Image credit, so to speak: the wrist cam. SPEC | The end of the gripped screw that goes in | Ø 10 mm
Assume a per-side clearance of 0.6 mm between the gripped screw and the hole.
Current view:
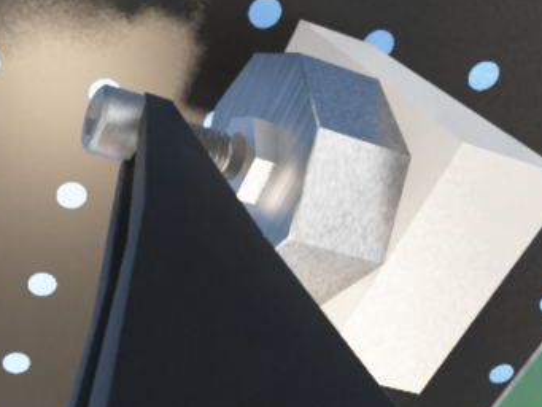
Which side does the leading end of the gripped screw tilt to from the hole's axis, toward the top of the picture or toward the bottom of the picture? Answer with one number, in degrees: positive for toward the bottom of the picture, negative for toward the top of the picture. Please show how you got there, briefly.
Leading end at (221, 153)
30 mm back along its center line: (99, 119)
If it were straight, that would be at (98, 116)
The difference has a component of 2.2 px toward the bottom of the picture
At about 4.63 px/mm, that's 2.2 / 4.63 = 0.5 mm
Its tail end leans asin(0.5 / 30) = 1° that way, so its leading end points toward the top of the picture
Answer: -1
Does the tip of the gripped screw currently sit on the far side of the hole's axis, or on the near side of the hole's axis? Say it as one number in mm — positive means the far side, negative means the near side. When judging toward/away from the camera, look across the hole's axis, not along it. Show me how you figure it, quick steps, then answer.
Leading end at (221, 153), hole at (233, 155)
Gap along the axis ≈ 1.8 mm
Pushed straight in, it lands at (228, 155)
Its miss has a component of 5.4 px to the far side
Scale that way ≈ 1.92 px/mm
Offset = 5.4 / 1.92 = 2.8 mm
Answer: 2.8
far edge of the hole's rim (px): (223, 152)
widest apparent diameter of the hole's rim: 50 px
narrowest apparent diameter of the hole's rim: 22 px
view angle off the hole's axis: 65 deg
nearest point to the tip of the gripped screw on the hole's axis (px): (226, 153)
